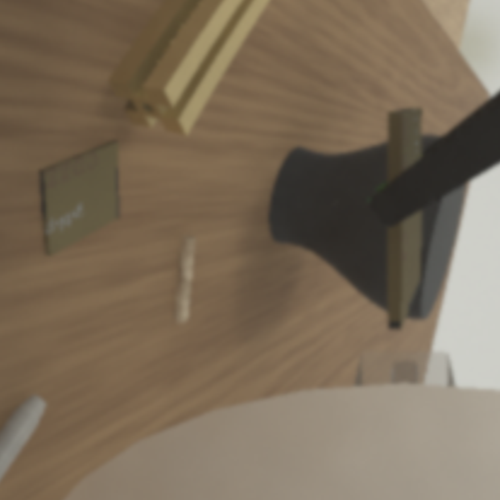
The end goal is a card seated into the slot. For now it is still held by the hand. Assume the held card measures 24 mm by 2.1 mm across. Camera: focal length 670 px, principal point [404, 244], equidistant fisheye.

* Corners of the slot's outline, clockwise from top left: [392, 361], [417, 361], [420, 417], [389, 417]
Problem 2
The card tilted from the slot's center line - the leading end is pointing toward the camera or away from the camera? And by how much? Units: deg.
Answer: Away, 6 degrees
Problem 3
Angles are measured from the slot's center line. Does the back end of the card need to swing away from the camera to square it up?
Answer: Yes
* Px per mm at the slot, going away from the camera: 2.1
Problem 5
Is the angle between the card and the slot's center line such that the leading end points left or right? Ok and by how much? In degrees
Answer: 0 degrees
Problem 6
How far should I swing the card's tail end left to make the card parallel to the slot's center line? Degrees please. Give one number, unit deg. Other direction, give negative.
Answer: 0
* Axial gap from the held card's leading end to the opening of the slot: 12.0 mm
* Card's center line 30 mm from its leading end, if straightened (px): [405, 121]
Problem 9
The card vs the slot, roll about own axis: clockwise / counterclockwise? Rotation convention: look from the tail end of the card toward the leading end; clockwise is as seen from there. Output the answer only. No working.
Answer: Clockwise
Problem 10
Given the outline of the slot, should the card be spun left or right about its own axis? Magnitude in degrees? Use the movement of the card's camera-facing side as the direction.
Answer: Right, 8 degrees
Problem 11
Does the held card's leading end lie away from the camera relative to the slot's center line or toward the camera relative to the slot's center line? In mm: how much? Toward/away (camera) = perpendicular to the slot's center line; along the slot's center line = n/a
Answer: Away, 6.3 mm
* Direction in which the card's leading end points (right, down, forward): [0.00, 0.97, 0.23]
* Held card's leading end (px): [405, 304]
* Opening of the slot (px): [404, 386]
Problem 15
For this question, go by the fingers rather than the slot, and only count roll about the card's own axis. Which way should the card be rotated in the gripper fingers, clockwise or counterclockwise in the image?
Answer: Counterclockwise
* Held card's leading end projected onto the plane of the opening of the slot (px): [405, 373]
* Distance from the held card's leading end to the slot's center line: 6.3 mm
